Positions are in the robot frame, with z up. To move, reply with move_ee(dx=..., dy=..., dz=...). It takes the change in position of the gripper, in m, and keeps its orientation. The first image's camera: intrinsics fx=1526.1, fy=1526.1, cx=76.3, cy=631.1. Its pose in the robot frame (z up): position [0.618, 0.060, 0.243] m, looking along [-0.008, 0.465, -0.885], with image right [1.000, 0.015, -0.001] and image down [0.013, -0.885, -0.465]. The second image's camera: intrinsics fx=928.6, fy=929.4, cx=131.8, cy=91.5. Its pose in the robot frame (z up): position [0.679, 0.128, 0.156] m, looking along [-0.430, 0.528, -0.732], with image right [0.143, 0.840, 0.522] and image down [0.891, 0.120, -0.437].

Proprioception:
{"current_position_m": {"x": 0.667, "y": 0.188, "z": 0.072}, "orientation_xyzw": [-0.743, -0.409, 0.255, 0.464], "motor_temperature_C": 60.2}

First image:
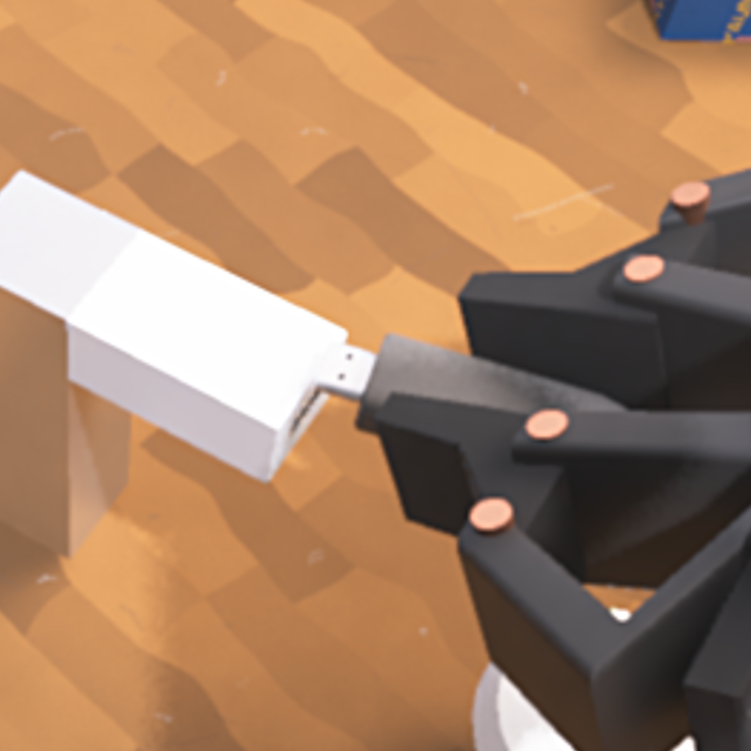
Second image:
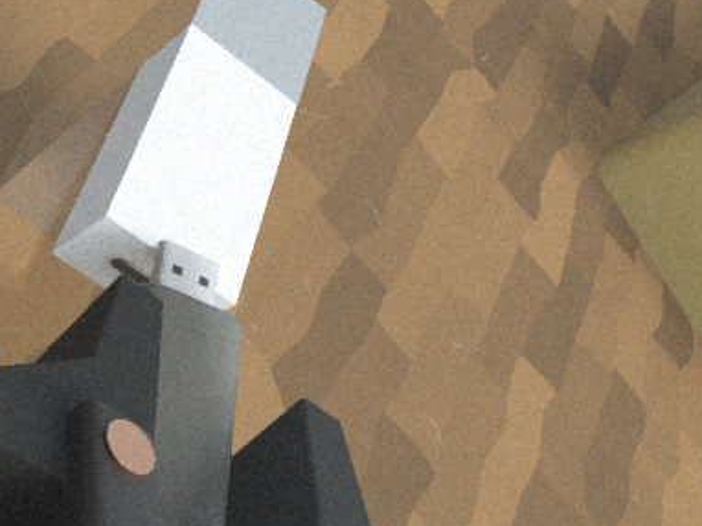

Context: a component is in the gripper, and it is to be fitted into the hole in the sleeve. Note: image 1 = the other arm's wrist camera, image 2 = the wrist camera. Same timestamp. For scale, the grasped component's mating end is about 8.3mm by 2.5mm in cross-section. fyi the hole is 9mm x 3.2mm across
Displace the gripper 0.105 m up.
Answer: move_ee(dx=0.000, dy=0.000, dz=0.105)
